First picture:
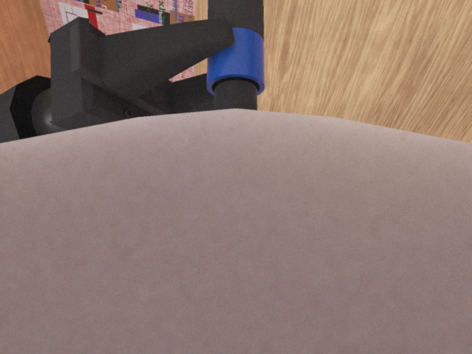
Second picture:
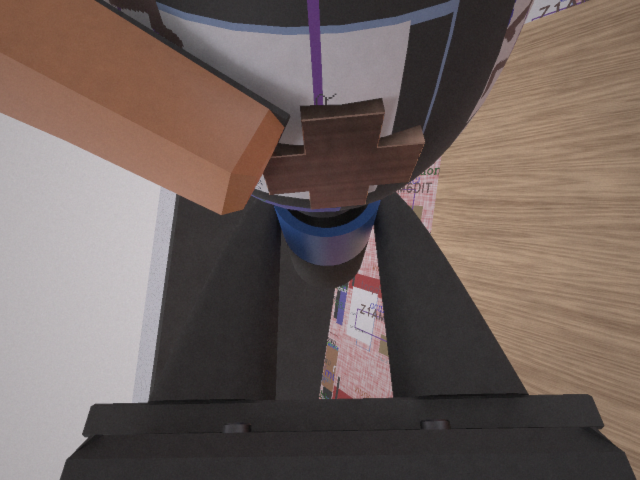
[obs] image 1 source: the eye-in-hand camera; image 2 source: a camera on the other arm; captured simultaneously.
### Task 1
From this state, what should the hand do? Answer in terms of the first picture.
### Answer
It's lined up and straight, so slide it straight in.
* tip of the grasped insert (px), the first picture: [235, 89]
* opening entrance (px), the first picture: [235, 88]
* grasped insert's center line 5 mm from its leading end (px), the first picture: [235, 98]
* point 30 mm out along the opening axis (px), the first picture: [235, 145]
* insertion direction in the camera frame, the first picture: [0.00, -0.99, 0.15]
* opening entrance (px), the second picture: [326, 185]
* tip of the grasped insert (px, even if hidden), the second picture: [323, 182]
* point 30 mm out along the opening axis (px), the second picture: [324, 99]
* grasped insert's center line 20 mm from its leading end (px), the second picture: [321, 131]
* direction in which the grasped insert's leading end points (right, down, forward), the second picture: [0.04, 0.39, 0.92]
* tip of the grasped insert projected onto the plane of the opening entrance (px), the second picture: [323, 184]
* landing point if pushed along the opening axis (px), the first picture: [235, 87]

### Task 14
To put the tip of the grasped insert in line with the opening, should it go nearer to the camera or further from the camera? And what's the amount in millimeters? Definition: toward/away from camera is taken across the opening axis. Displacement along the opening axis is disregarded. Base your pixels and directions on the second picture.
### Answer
0.4 mm nearer
